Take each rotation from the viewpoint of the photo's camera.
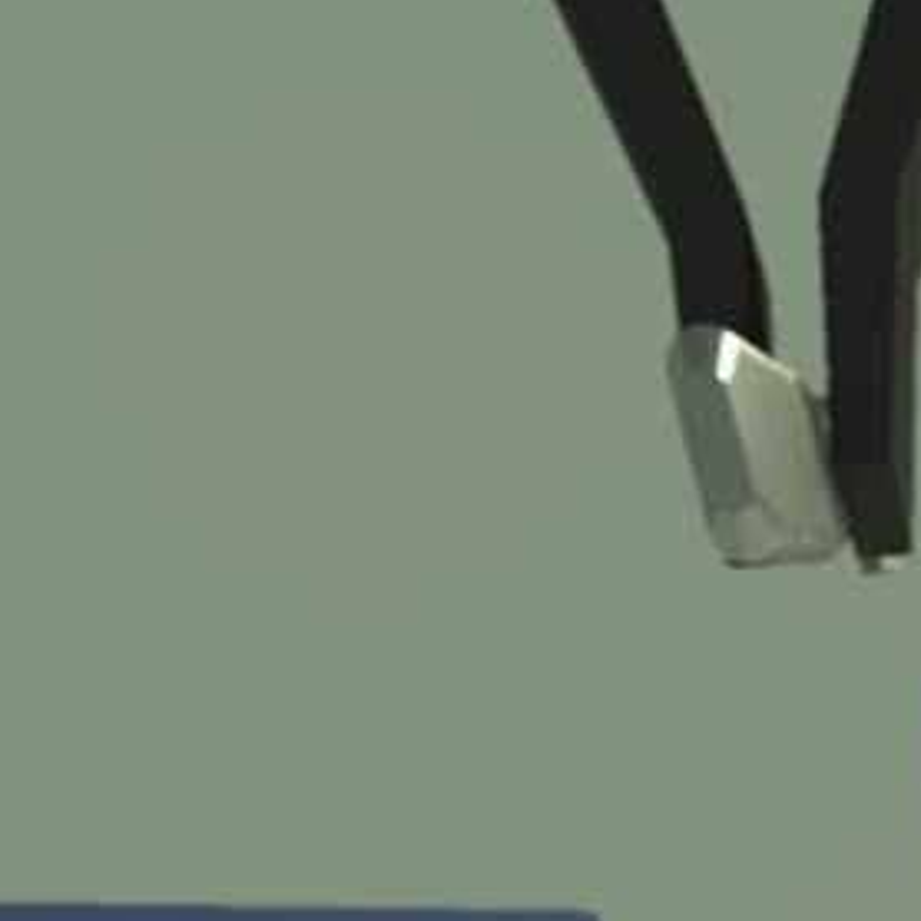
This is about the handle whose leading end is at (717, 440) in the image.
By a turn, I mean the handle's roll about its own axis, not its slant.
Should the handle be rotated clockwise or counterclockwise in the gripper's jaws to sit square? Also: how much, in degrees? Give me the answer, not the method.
10.3° clockwise
